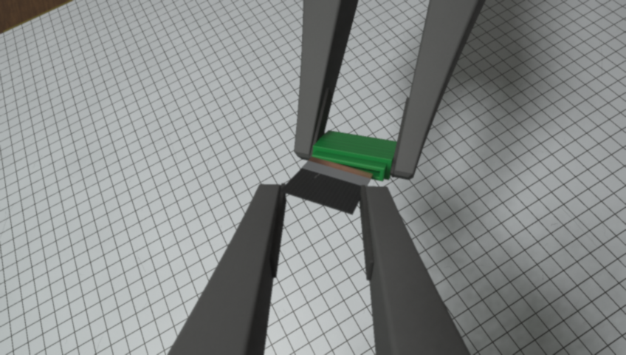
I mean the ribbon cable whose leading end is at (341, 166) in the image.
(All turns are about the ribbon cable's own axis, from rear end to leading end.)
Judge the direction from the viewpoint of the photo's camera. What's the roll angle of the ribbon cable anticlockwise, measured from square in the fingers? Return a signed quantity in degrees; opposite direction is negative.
-8

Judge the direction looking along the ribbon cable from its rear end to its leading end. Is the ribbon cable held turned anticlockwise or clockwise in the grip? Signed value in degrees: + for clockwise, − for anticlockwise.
8

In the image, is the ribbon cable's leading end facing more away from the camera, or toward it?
Away

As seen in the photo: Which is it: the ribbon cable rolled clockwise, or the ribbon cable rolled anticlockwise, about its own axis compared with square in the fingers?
Clockwise

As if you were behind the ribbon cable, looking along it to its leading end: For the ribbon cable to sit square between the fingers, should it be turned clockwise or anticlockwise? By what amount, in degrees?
Anticlockwise, 8°
